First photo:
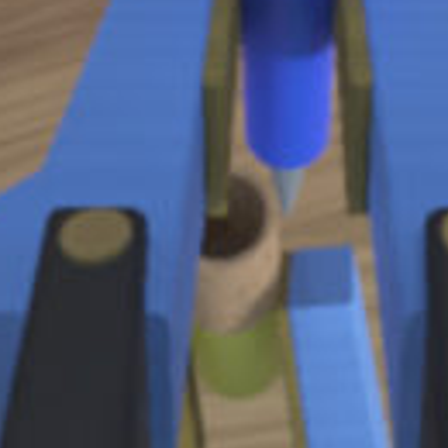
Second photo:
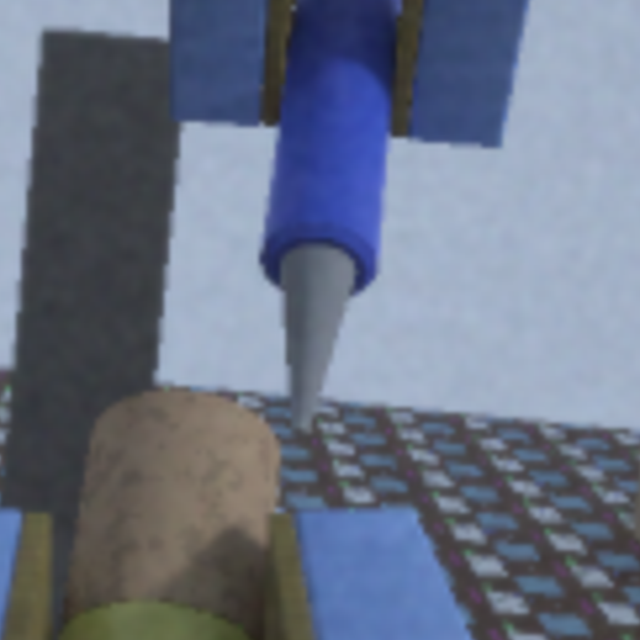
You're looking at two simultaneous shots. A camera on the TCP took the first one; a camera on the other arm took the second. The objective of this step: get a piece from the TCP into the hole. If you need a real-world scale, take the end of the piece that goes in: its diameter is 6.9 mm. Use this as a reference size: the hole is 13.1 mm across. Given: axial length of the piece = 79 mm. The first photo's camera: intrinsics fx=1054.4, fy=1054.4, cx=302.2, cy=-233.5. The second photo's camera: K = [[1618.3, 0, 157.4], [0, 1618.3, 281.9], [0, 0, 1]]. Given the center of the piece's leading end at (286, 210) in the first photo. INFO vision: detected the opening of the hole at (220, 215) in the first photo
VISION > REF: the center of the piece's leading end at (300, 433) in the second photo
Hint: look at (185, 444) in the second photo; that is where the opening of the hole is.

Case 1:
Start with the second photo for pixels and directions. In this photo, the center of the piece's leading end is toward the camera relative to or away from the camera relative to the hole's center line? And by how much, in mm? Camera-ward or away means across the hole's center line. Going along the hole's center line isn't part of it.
toward, 0.8 mm
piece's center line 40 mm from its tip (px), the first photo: (287, 32)
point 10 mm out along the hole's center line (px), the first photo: (215, 177)
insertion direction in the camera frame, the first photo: [0.03, 0.78, 0.62]
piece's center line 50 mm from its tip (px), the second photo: (342, 50)
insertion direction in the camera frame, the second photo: [-0.11, 0.74, -0.66]
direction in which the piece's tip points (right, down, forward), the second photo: [-0.15, 0.74, -0.66]
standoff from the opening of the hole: 1.7 mm
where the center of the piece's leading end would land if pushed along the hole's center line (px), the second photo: (299, 450)
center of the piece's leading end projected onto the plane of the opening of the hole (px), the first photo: (287, 216)
